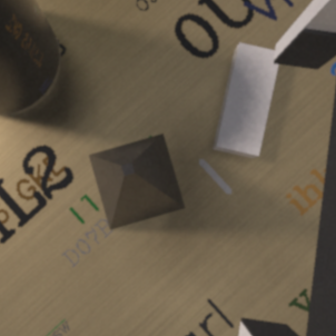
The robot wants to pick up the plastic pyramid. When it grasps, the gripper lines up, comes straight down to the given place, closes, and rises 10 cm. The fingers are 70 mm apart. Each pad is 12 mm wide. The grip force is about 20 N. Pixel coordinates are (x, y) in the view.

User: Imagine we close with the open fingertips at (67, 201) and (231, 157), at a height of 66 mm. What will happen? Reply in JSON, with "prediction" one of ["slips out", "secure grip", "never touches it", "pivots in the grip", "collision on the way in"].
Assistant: {"prediction": "secure grip"}
